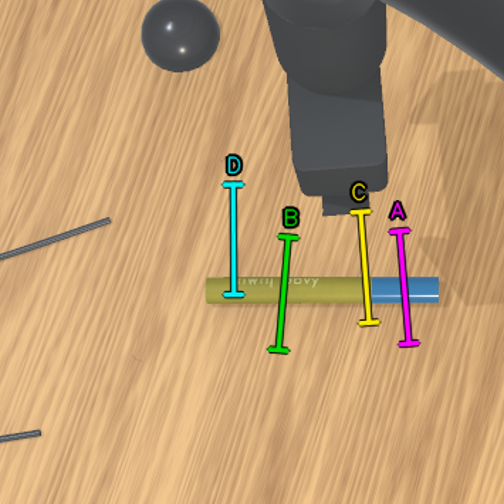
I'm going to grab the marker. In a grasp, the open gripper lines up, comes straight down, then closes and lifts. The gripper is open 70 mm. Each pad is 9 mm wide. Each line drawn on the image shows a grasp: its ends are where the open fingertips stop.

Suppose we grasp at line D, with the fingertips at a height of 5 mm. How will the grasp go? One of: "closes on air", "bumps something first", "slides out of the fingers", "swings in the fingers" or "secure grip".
bumps something first
